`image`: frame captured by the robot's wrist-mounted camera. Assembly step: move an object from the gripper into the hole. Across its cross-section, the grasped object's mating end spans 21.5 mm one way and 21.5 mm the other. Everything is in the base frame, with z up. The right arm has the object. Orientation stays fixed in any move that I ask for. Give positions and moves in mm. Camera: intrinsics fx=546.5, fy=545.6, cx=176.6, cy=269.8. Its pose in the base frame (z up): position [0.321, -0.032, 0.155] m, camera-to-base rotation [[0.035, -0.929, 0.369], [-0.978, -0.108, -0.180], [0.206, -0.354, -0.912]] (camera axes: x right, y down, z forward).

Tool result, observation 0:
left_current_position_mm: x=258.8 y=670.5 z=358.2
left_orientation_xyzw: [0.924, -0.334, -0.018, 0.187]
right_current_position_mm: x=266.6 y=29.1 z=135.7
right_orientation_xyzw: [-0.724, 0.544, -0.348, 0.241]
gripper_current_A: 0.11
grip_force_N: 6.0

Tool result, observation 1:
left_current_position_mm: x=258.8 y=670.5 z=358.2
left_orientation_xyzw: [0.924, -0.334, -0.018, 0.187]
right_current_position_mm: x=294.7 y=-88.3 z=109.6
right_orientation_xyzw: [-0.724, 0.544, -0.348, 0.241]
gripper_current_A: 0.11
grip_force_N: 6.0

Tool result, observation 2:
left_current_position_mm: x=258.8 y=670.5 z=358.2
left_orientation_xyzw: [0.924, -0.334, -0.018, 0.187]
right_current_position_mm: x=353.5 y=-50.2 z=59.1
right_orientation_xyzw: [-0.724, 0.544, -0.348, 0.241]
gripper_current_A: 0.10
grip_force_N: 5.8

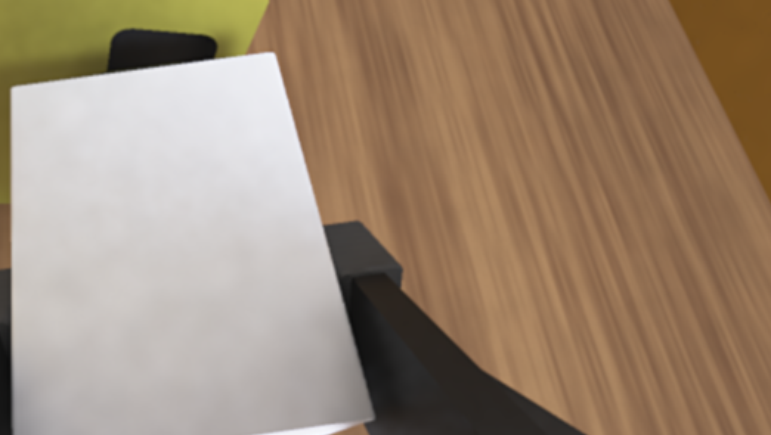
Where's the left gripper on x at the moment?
258.8
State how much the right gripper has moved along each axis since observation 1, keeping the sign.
x=58.8 y=38.1 z=-50.5
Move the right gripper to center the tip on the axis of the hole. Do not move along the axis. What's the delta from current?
x=0.4 y=-3.1 z=0.4
